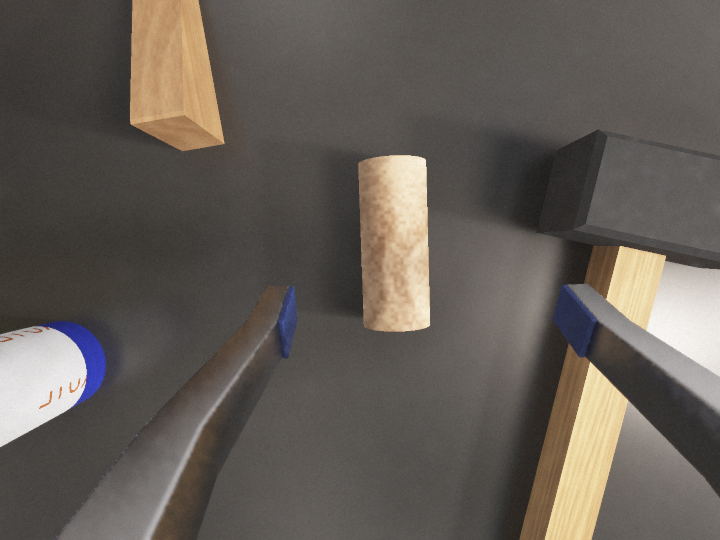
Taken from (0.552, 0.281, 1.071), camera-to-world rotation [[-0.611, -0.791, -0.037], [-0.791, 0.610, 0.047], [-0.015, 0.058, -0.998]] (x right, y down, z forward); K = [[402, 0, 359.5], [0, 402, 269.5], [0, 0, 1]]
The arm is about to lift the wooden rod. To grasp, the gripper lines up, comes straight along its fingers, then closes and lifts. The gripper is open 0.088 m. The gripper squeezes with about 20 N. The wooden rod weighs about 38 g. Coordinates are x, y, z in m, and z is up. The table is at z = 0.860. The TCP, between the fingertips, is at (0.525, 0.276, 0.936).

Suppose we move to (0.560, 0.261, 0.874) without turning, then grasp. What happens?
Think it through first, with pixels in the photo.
Open fingertips: (297, 210) and (479, 208)
Their height above the table: 0.014 m
Way in: clear.
The fingers overlap it by 0.023 m from their tips.
Width at the pads: 0.032 m
Once gripped, the pads press on it head-on.
Weight: about 38 g
Center of mass: (394, 244)
The pads can hold that.
Answer: It's held firmly, and lifts cleanly.

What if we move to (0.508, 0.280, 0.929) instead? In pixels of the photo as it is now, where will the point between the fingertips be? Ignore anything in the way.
(442, 344)

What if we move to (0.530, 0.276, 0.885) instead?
(402, 278)
